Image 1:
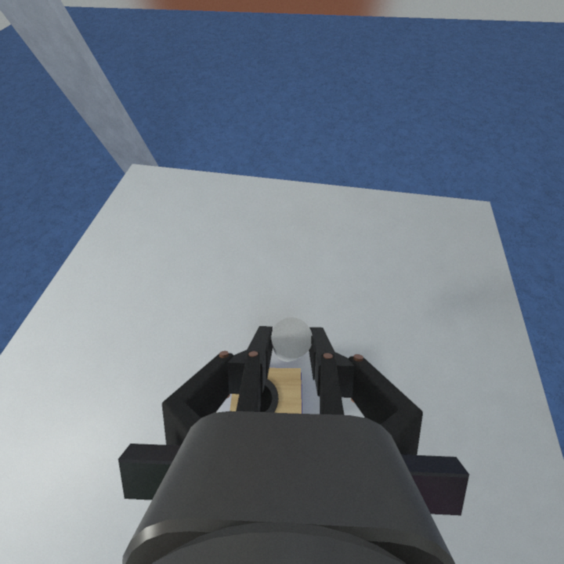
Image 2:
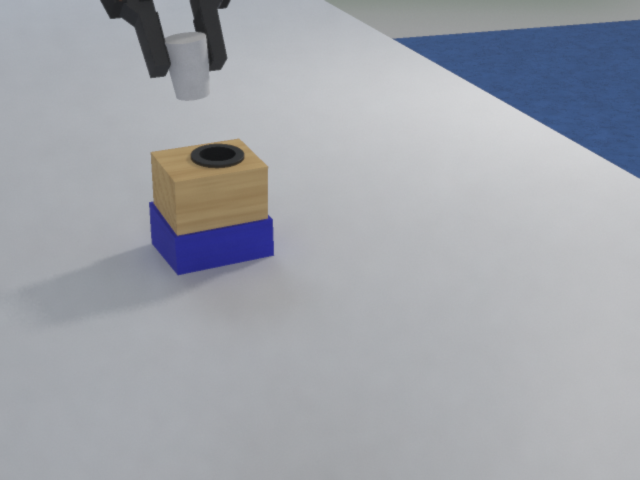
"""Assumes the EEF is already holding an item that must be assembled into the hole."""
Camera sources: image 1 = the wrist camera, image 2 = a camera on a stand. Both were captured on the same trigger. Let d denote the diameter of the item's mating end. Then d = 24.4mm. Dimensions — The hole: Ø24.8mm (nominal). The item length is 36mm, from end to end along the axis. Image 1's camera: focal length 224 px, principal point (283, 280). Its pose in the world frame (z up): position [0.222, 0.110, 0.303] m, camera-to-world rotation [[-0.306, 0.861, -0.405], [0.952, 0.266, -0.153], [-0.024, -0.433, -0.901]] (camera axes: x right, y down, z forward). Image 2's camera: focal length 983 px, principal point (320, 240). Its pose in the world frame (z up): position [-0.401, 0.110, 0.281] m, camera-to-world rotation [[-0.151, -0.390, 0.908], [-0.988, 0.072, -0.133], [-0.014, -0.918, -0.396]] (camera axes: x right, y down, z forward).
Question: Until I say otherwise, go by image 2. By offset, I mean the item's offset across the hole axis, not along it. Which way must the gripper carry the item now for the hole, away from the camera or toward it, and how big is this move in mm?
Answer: Away from the camera, 38.8 mm.
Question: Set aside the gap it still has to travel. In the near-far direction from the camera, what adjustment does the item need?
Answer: Move it farther from the camera.
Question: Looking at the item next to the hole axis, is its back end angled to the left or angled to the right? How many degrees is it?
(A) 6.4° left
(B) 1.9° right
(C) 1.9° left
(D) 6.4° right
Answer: A
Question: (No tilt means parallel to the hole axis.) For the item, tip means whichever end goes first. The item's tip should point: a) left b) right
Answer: a
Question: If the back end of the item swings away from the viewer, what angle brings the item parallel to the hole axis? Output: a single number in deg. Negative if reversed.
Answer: -2.3
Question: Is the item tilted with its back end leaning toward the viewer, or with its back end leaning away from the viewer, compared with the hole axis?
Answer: away
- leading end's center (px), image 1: (287, 347)
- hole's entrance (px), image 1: (258, 398)
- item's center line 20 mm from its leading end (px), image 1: (289, 342)
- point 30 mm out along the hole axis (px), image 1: (254, 395)
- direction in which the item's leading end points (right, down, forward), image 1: [-0.07, 0.45, 0.89]
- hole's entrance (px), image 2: (217, 153)
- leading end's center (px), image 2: (193, 95)
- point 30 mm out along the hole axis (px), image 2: (216, 112)
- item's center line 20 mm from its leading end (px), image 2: (188, 63)
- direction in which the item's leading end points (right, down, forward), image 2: [0.09, 0.89, 0.45]
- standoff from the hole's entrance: 56.2 mm
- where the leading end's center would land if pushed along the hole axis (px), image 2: (195, 178)
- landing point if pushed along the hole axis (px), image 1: (287, 362)
